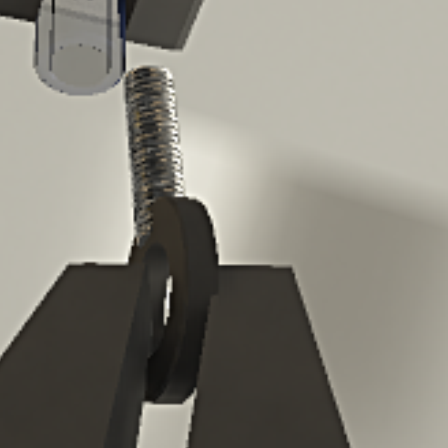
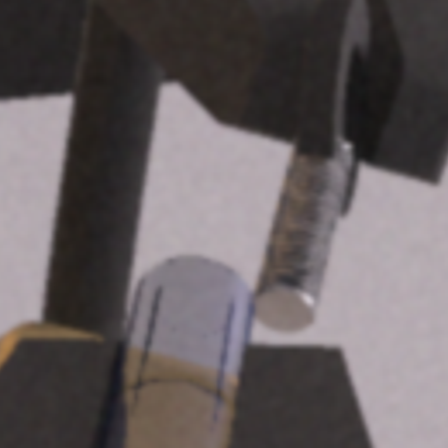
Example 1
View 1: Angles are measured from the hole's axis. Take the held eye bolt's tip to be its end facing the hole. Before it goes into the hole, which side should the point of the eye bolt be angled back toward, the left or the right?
It should be angled back toward the right.
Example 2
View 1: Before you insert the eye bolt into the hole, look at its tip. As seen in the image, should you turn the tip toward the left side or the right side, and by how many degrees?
The right side, 3 degrees
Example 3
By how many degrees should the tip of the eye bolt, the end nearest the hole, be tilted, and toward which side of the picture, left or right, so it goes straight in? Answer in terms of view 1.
3° to the right
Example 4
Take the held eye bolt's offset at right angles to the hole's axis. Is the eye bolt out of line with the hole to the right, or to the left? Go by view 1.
right
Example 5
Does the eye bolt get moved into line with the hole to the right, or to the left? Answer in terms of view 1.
left
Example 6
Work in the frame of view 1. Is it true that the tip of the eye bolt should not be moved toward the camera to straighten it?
Yes
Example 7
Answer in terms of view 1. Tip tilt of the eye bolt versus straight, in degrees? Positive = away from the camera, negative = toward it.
-10°
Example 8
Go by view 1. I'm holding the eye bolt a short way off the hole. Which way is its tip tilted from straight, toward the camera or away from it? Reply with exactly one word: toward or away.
toward
